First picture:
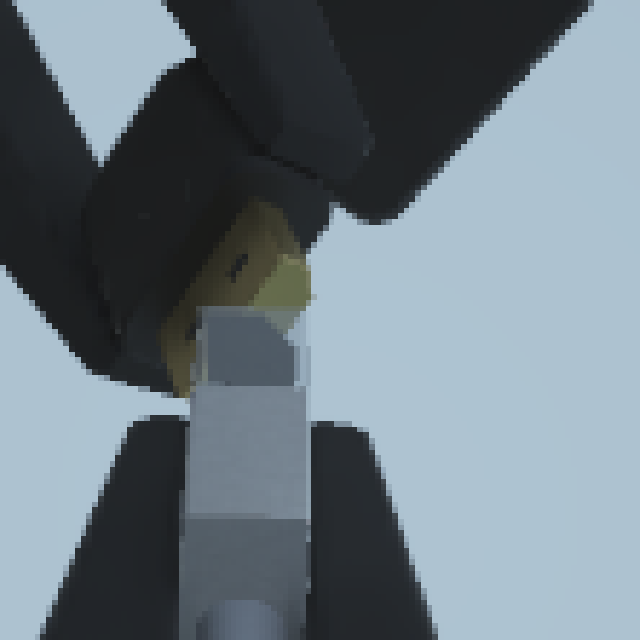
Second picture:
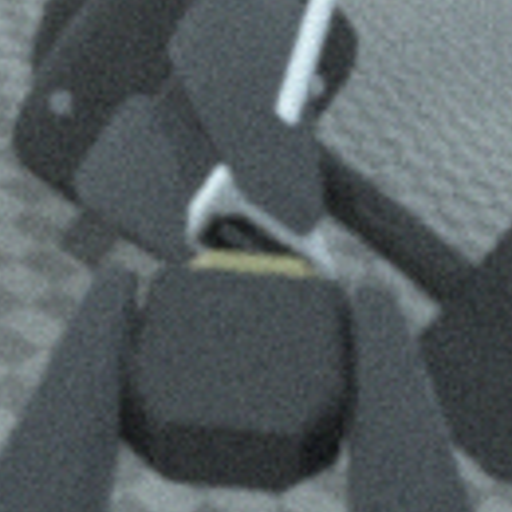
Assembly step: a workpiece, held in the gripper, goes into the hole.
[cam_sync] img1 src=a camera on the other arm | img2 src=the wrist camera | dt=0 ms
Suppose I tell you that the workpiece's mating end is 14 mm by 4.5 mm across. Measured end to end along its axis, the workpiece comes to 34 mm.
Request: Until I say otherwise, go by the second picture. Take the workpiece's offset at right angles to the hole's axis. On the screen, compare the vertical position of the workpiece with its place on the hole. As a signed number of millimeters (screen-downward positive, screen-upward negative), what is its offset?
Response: -1.0 mm
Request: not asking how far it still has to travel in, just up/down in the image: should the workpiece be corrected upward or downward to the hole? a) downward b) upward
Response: a
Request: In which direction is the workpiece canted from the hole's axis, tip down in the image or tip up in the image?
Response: up
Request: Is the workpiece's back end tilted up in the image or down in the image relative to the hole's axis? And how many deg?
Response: 15° down
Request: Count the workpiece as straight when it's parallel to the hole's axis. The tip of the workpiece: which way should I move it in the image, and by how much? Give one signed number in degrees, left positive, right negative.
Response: 5°
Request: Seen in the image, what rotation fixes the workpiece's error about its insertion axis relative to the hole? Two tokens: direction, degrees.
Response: clockwise 32
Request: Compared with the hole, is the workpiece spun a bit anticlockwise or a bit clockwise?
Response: anticlockwise
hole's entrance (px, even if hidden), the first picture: (249, 414)
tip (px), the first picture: (253, 338)
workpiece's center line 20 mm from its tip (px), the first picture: (196, 206)
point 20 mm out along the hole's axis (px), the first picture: (255, 276)
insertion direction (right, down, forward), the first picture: [0.01, 0.57, -0.82]
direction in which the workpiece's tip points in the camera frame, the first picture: [0.27, 0.62, -0.74]
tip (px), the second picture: (254, 273)
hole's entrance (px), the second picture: (262, 257)
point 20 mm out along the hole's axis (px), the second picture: (268, 297)
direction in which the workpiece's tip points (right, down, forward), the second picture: [0.06, -0.48, 0.87]
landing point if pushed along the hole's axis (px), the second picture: (251, 249)
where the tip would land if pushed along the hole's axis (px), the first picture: (250, 433)
